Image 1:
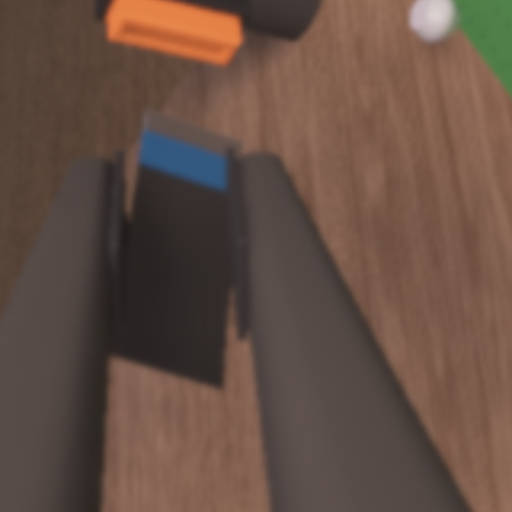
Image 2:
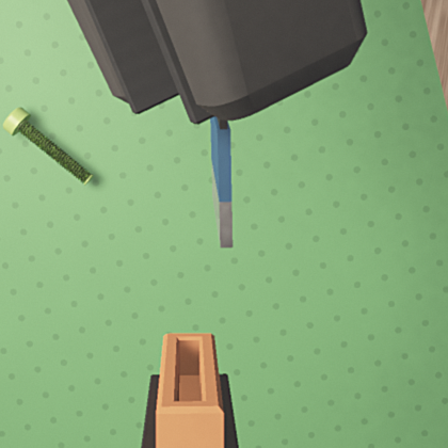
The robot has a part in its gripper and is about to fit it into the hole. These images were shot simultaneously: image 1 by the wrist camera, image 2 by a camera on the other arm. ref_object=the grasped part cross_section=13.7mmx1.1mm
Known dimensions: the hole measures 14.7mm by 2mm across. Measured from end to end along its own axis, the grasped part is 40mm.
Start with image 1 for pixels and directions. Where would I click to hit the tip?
(194, 128)

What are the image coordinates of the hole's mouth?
(175, 41)

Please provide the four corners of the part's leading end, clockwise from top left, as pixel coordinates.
(148, 109), (243, 141), (240, 146), (145, 114)

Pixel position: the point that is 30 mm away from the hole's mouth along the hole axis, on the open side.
(189, 212)

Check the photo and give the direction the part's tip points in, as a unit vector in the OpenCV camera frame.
[0.10, -0.68, 0.72]

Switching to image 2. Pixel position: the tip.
(221, 219)

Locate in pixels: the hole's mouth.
(189, 364)

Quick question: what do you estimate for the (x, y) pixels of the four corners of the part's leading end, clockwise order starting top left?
(212, 197), (222, 196), (232, 247), (220, 248)

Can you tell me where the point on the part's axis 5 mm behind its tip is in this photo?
(220, 167)

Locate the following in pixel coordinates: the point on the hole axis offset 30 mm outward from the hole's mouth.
(188, 23)

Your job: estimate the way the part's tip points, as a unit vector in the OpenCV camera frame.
[0.03, 0.95, 0.30]

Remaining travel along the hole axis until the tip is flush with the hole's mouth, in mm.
12.7 mm

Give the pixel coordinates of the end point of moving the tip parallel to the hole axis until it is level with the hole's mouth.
(221, 352)

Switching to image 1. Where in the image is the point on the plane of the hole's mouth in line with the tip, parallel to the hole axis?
(188, 61)

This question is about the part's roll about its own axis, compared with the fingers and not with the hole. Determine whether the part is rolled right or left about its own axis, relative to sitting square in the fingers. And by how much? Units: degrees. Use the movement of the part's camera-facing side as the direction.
Right, 21.9°

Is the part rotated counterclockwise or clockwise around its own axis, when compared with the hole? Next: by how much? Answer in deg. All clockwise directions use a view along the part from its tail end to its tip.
Counterclockwise, 0.5°

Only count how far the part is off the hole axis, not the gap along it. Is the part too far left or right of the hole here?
right

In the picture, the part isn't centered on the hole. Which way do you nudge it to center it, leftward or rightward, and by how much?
Leftward, 1.6 mm

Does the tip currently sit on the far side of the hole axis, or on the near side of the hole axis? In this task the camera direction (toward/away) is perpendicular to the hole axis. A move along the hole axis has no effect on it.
Far side

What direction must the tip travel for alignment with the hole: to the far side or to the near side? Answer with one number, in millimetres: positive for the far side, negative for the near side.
-4.0

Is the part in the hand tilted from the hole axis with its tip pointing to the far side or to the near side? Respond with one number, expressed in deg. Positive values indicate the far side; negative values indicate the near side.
6.0

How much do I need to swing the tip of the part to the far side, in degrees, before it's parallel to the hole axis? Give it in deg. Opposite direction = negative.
-6.0

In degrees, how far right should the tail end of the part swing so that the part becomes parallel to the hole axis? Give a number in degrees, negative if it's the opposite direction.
8.2
